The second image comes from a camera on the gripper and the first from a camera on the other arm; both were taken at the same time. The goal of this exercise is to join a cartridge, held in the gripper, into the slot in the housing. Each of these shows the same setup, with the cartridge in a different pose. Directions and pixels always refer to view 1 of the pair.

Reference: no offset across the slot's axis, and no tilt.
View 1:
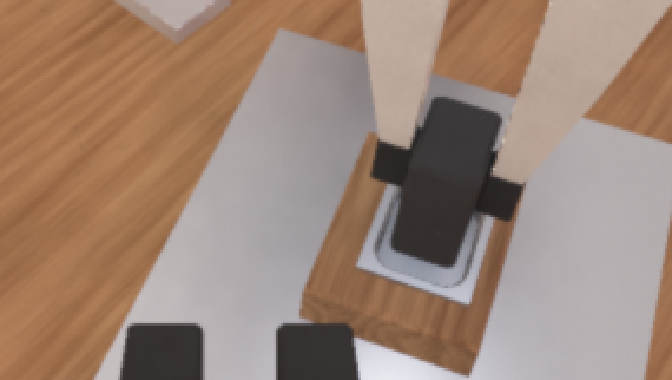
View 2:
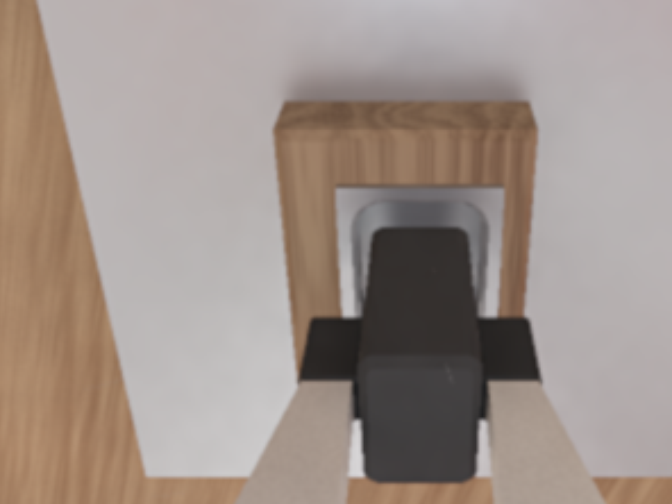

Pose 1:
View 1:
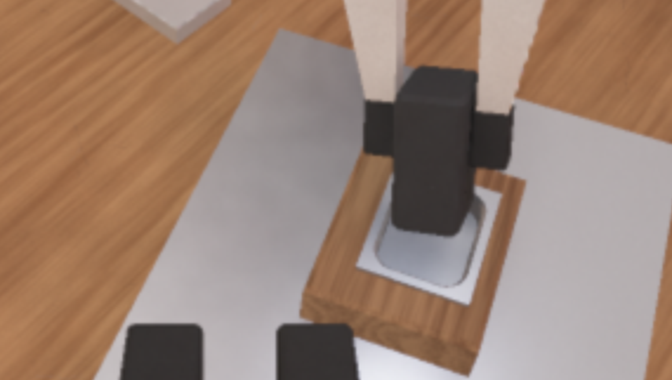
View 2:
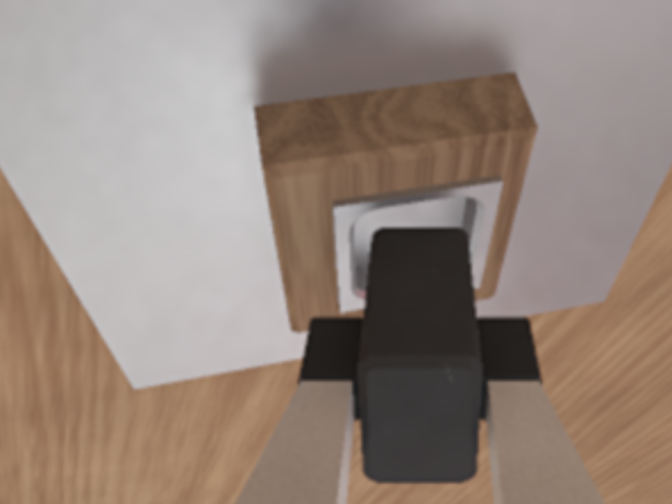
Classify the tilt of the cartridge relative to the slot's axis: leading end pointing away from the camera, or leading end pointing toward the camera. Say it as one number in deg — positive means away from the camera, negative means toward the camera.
-26
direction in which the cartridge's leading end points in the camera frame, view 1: [0.03, 0.92, 0.38]

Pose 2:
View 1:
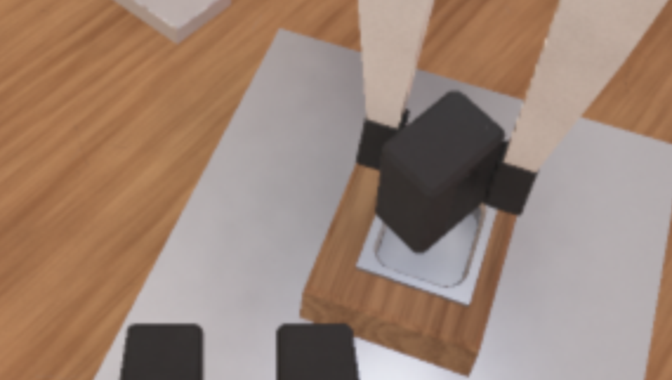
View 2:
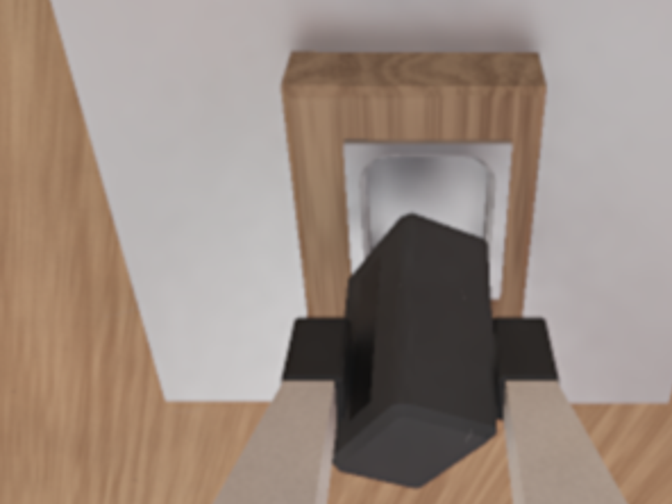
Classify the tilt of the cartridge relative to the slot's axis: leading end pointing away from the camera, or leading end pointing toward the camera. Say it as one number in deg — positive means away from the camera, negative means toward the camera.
+12
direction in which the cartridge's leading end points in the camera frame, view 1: [0.06, 0.47, 0.88]

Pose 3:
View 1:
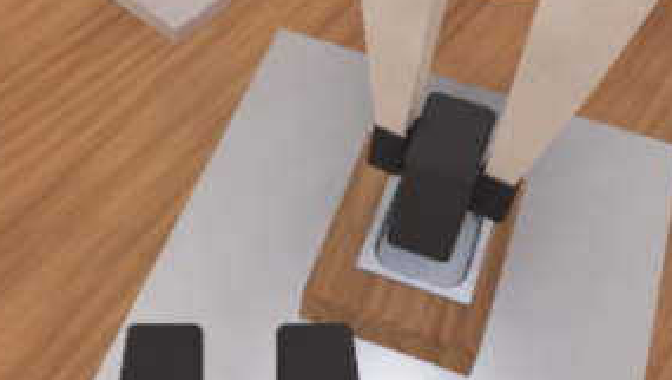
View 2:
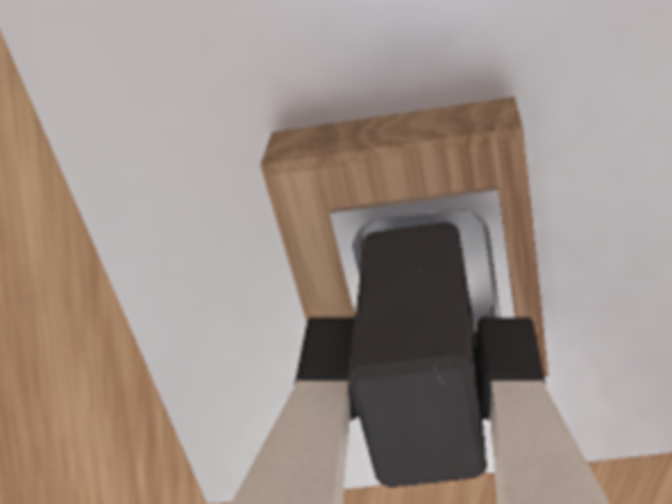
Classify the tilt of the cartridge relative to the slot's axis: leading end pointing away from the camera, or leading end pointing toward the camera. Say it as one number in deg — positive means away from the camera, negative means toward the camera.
0
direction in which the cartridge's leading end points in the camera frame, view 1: [-0.03, 0.64, 0.77]

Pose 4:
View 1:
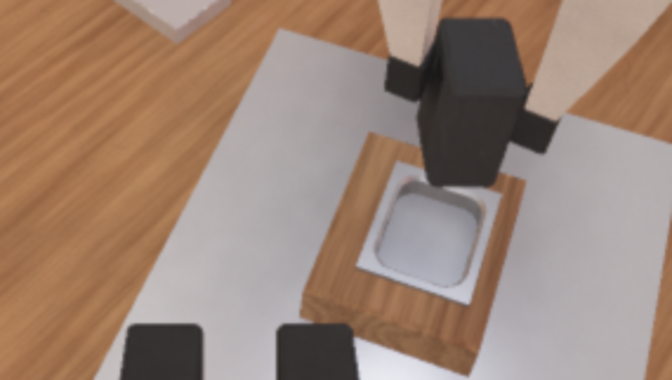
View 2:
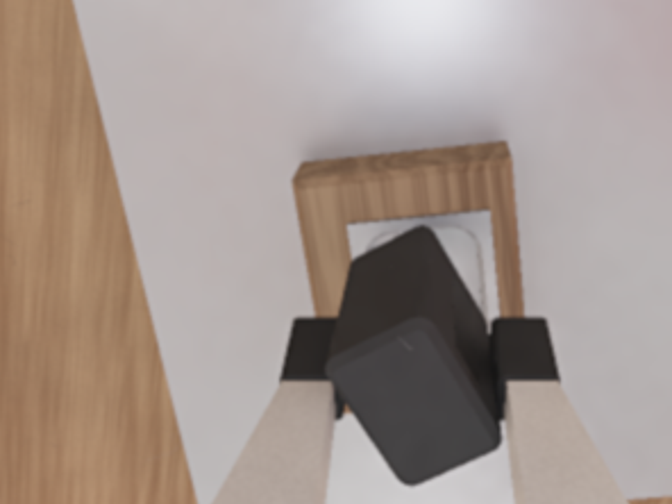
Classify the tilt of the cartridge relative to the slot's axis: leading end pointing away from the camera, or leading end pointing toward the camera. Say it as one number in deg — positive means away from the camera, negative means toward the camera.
0
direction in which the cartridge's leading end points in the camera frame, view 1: [-0.03, 0.64, 0.77]
